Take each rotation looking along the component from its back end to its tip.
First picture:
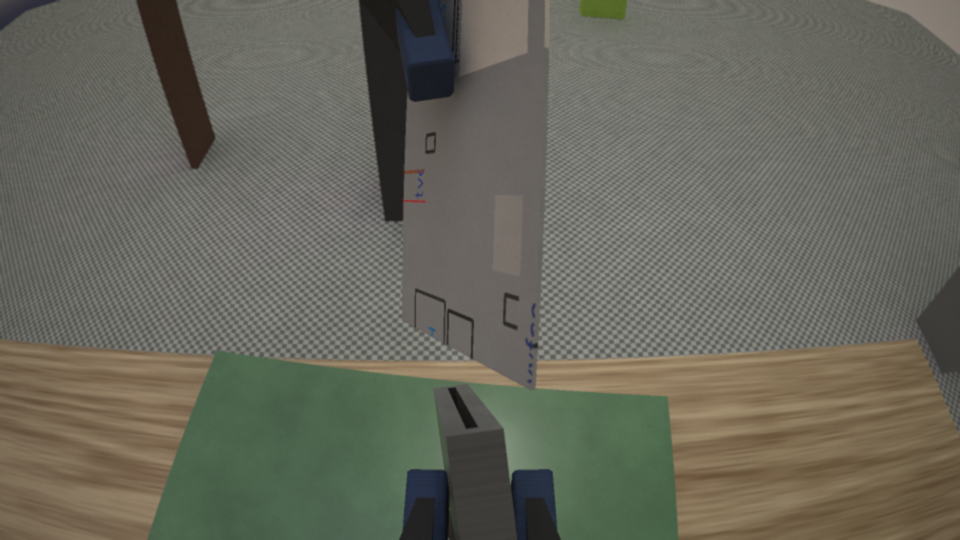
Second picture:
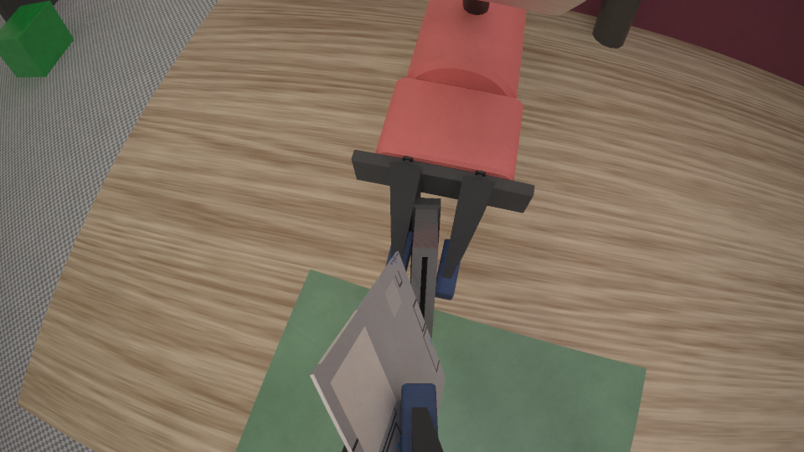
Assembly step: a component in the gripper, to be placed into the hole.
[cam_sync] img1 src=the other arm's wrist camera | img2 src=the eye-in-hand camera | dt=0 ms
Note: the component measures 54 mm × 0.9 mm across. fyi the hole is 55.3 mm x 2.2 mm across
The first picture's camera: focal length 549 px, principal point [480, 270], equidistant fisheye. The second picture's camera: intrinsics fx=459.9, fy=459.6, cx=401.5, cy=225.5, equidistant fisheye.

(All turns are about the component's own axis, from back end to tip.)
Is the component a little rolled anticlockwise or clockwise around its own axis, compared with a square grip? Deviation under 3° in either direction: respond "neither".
Anticlockwise
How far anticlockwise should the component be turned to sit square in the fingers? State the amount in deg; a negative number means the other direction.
-21
